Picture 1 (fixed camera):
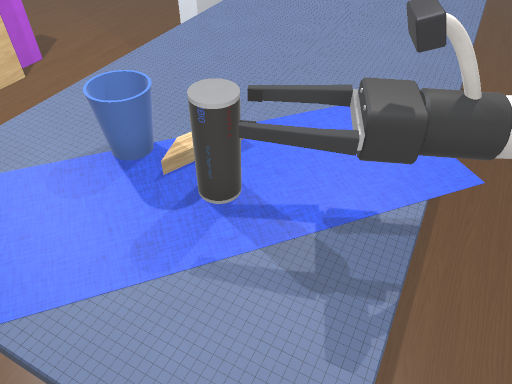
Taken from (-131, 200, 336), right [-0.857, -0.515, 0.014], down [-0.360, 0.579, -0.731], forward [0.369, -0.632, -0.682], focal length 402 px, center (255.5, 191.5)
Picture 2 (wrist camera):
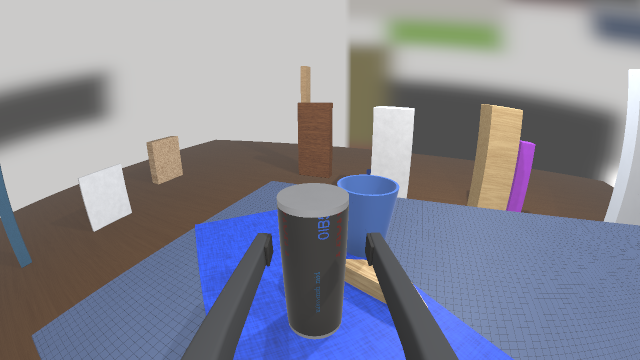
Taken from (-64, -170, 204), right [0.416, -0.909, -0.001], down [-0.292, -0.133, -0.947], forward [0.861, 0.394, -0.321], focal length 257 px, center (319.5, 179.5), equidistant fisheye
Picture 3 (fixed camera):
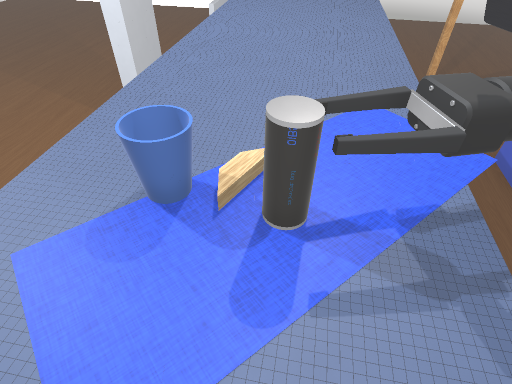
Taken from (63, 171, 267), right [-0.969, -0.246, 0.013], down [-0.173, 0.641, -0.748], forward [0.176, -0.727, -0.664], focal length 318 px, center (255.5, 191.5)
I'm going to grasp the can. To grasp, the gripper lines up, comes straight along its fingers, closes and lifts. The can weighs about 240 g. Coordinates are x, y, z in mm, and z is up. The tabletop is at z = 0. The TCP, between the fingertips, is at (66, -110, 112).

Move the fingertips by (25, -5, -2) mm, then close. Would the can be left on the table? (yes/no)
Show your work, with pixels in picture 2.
Open fingertips: (297, 230) and (380, 229)
Their height above the table: 109 mm
Way in: a finger hits the can at (294, 231).
Answer: yes

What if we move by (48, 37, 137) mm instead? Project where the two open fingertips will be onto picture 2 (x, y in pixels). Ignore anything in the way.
(262, 43) and (342, 42)

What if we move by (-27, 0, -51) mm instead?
(258, 320) and (347, 321)
